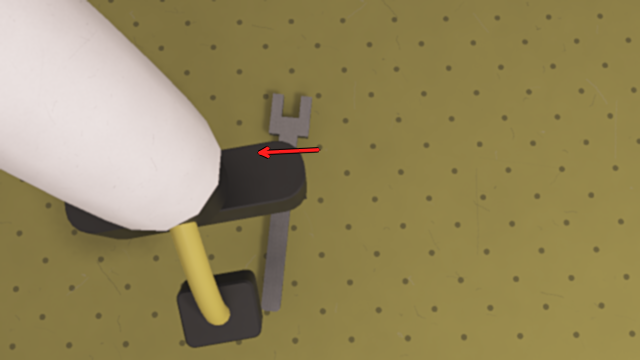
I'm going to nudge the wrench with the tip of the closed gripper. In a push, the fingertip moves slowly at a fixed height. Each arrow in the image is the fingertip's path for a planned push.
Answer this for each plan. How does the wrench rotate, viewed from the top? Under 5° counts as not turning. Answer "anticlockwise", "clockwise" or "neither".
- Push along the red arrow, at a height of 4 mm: anticlockwise
